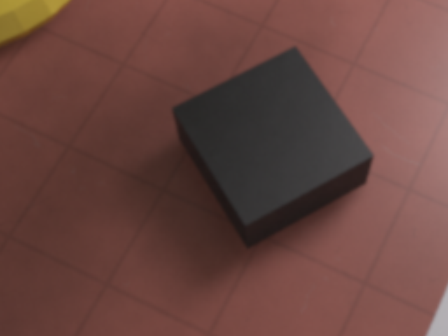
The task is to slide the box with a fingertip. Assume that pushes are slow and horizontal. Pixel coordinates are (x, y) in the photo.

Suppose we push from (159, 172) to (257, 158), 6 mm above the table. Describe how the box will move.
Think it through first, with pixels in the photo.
In the photo, it goes mostly right.
The center of mass is at (271, 146). Projected to the push's height, it's at (271, 156).
The push's line passes through the center of mass.
Pushing right, through the center of mass, slides it with almost no turn.
Answer: It slides along with almost no turn.
